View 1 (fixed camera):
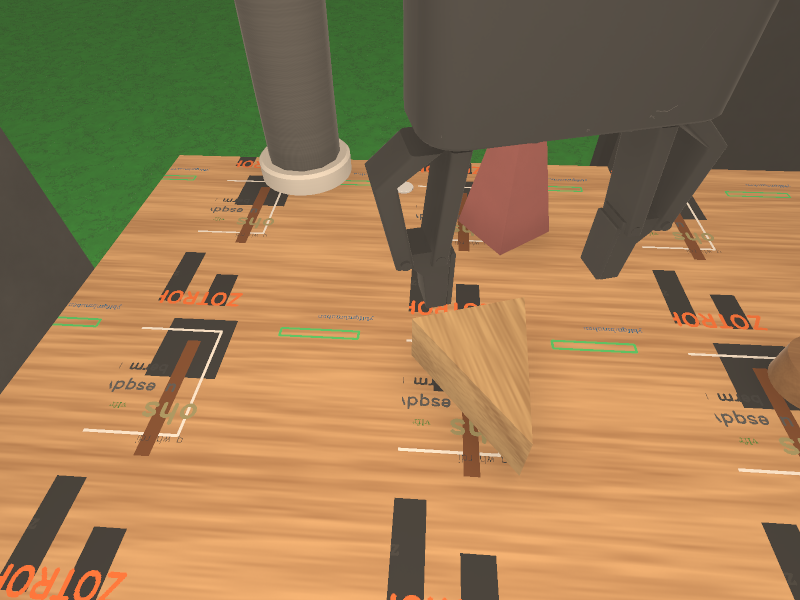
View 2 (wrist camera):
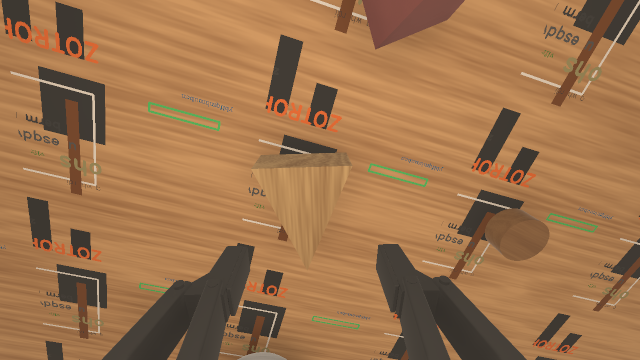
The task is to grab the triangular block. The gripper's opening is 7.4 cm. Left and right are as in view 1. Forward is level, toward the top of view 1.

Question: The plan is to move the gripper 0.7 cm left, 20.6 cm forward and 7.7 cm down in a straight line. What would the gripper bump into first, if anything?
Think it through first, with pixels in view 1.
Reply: Path of the gripper's tip: (518, 280) to (456, 182)
Height above the table: 9.6 cm to 1.9 cm
After 13.3 cm, a finger hits the plastic pyramid at (515, 194).
Answer: The plastic pyramid
